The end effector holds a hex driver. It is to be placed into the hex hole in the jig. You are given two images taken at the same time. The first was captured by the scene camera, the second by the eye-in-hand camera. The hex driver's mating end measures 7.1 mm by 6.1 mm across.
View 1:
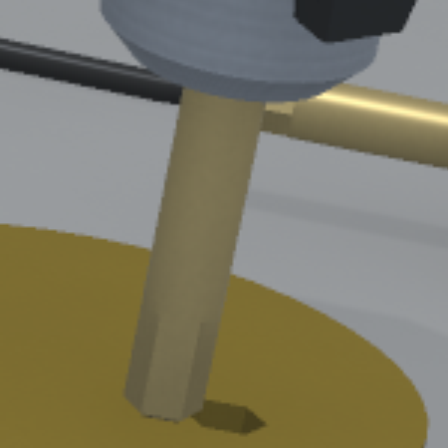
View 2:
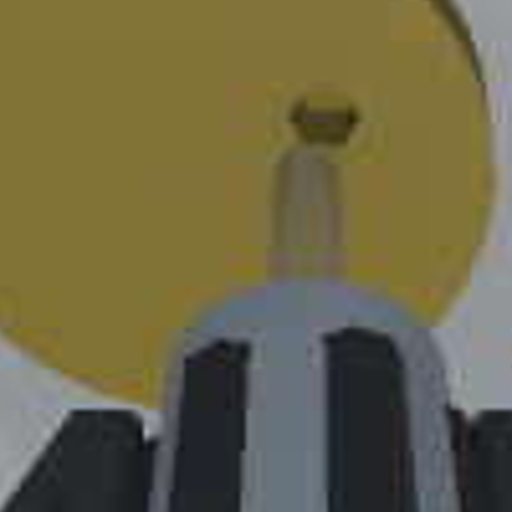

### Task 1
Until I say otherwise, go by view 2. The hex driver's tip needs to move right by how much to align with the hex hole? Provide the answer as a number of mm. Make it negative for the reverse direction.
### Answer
+1
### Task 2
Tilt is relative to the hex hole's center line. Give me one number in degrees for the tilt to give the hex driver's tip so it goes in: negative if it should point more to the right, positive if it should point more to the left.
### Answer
-4°
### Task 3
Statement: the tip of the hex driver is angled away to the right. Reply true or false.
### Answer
false
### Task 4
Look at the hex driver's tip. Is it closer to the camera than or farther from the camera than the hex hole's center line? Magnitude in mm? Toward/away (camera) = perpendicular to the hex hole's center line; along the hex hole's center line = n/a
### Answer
6 mm farther
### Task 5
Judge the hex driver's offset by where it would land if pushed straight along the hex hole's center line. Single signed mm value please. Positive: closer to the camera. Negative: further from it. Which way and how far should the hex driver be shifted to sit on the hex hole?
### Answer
6
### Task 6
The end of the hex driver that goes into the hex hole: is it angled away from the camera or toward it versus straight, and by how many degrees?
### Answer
Toward the camera, 2°
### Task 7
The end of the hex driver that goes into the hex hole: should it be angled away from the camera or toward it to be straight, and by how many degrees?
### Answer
Away from the camera, 2°
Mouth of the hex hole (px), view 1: (224, 416)
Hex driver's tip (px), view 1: (161, 406)
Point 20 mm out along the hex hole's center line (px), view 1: (271, 204)
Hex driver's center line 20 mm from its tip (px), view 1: (203, 198)
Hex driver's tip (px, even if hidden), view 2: (307, 167)
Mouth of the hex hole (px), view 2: (323, 118)
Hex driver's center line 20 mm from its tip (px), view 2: (307, 279)
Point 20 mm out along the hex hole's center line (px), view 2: (313, 219)
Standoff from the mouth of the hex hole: 0 mm
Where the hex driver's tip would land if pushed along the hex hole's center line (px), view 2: (307, 165)
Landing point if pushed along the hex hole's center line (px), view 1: (161, 410)
